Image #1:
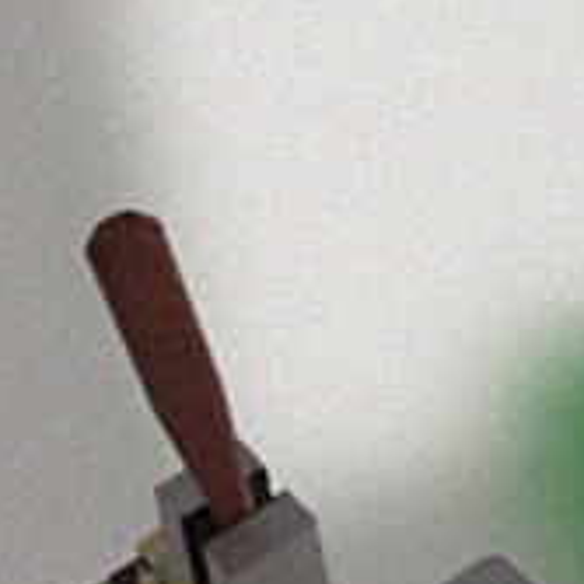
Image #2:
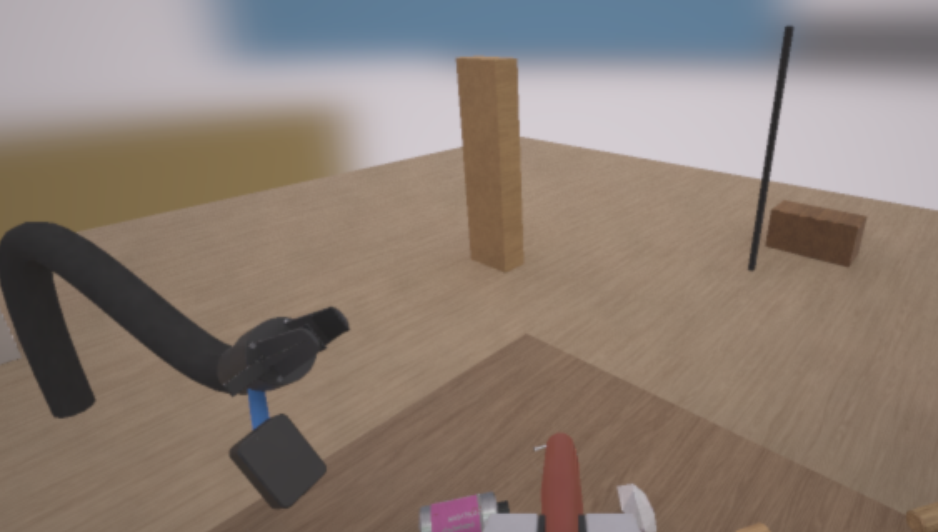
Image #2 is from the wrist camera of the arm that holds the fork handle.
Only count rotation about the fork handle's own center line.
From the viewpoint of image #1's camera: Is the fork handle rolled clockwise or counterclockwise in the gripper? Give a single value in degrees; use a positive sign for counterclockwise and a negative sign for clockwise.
-17
